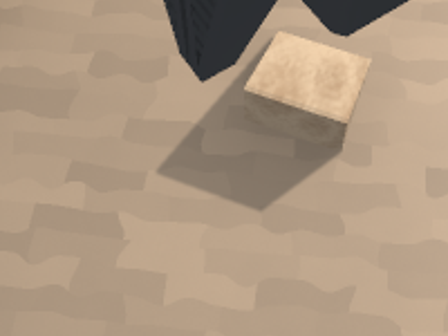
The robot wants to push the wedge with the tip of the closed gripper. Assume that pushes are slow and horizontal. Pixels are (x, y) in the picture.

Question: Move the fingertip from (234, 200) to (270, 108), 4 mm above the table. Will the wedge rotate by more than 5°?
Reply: Yes.
